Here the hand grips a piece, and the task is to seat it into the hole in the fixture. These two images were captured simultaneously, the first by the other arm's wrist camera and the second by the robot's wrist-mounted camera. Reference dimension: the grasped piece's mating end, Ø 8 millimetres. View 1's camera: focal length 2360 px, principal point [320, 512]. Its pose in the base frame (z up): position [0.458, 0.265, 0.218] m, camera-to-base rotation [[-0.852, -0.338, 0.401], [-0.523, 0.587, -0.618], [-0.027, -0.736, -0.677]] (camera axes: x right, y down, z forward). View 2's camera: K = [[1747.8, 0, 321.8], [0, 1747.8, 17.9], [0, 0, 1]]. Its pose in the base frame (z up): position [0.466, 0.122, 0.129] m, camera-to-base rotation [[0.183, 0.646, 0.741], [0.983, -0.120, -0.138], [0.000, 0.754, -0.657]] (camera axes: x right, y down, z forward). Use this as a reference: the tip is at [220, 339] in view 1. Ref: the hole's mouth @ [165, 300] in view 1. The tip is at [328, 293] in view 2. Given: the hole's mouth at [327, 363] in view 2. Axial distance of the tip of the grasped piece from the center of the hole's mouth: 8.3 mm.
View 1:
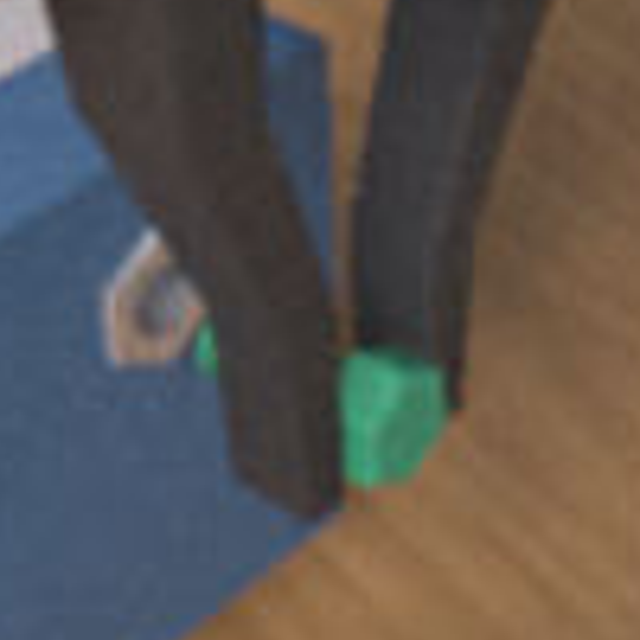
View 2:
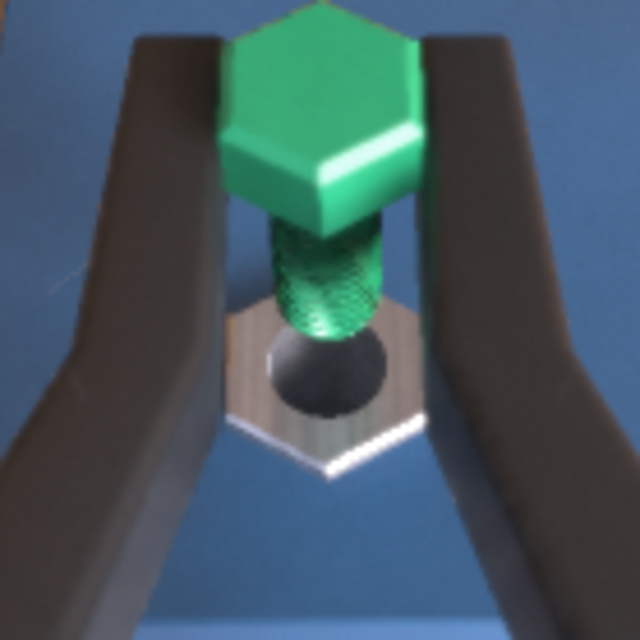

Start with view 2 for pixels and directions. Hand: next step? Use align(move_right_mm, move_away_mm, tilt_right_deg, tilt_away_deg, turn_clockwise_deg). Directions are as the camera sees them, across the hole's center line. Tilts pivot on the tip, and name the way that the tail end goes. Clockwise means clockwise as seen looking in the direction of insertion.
align(0.0, -1.1, 1, 3, 0)
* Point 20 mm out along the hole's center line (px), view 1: [300, 375]
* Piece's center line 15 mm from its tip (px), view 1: [325, 390]
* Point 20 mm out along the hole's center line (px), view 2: [328, 215]
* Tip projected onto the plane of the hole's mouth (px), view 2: [327, 351]
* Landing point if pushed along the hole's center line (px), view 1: [166, 308]
